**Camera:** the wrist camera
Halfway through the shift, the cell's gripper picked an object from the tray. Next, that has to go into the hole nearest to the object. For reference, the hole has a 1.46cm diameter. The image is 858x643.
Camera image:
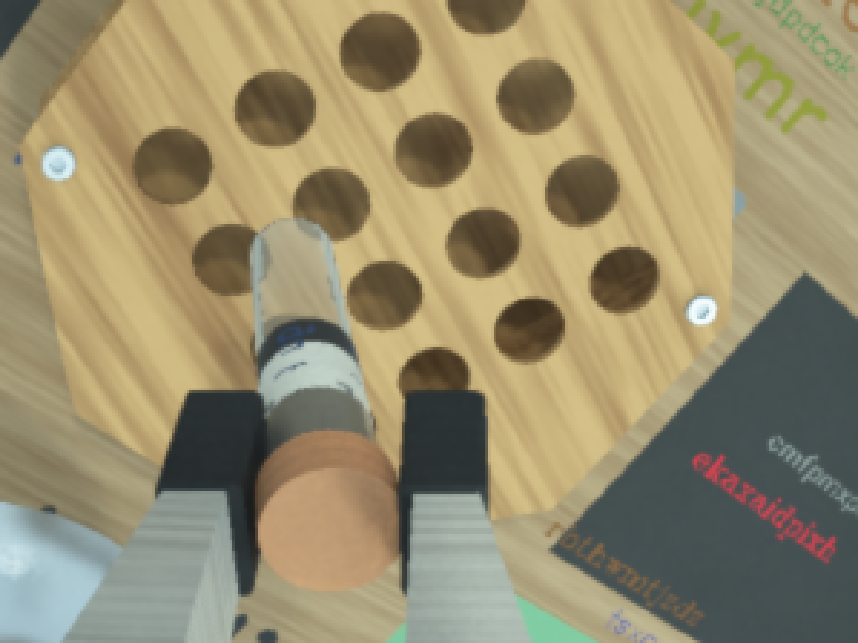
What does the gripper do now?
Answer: It's lined up and straight, so slide it straight in.
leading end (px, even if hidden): [291, 254]
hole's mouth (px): [275, 109]
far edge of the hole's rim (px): [281, 147]
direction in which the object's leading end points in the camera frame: [-0.17, -0.43, 0.88]
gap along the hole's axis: 68.0 mm
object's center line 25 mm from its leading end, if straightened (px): [304, 338]
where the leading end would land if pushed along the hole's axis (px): [270, 110]
